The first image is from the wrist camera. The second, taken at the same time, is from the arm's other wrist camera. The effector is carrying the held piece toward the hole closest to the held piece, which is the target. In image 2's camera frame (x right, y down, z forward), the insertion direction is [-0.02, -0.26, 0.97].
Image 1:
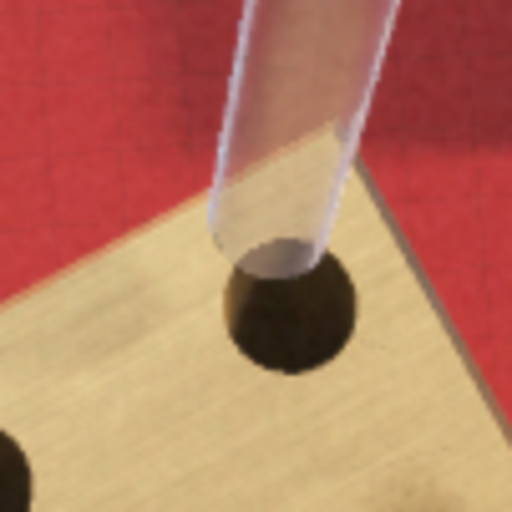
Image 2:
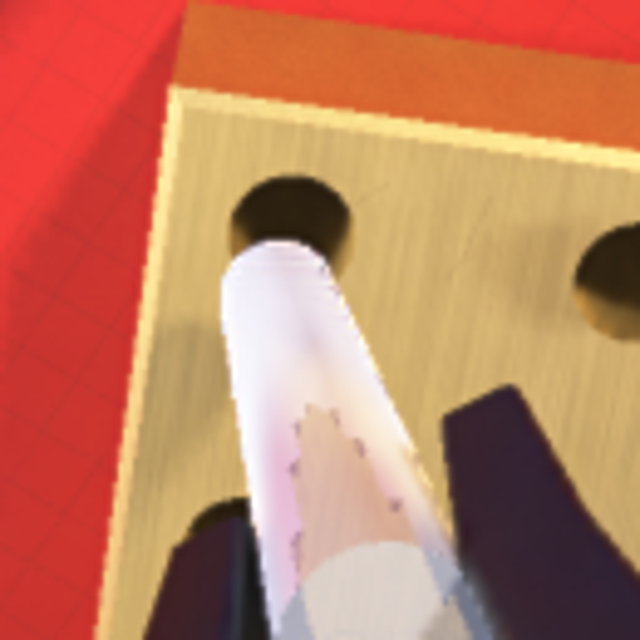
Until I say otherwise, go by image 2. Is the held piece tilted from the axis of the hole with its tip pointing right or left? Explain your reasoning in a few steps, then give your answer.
Tip at x=278, y=296
50 mm back along its center line: x=319, y=432
If it were straight, that would be at x=279, y=538
The difference has a component of 41.4 px right
At about 14.15 px/mm, that's 41.4 / 14.15 = 2.9 mm
Its rear end leans asin(2.9 / 50) = 3° that way, so its tip points left
=> Left
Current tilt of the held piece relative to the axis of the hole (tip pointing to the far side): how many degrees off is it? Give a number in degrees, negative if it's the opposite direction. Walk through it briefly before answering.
If it were straight, the held piece would be seen about 20° from end-on
It's seen about 11° from end-on
Its rear end leans 20 - 11 = 9° to the near side, so its tip points to the far side
=> 9
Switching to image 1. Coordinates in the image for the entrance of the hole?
x=290, y=306
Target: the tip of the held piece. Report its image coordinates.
x=268, y=223
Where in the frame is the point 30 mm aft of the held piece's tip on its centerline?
x=314, y=33
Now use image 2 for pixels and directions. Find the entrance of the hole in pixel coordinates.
x=291, y=235
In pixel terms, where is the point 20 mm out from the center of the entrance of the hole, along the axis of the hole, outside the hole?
x=293, y=303
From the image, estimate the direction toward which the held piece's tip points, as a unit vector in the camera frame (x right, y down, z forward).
[-0.08, -0.10, 0.99]
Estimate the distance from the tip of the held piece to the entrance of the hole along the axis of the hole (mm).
16.3 mm
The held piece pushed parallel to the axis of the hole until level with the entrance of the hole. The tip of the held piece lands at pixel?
x=278, y=241
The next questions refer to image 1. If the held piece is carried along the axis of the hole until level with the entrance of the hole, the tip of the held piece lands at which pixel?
x=275, y=298
